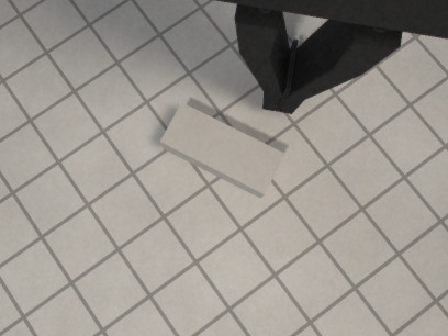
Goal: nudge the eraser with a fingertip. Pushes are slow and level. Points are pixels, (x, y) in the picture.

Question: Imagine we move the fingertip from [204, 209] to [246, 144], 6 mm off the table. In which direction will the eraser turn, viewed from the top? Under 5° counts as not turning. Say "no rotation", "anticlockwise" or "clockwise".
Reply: anticlockwise
